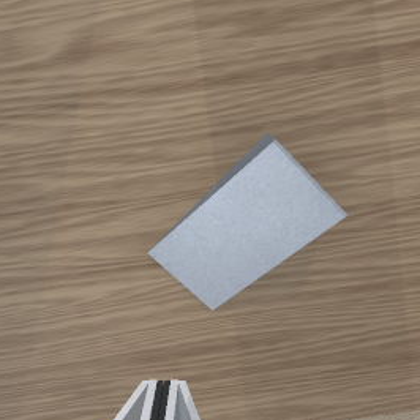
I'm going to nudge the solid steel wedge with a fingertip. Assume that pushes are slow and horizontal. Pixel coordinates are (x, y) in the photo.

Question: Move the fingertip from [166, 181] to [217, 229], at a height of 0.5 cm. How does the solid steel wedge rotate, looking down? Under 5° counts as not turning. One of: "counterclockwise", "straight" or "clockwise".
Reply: counterclockwise
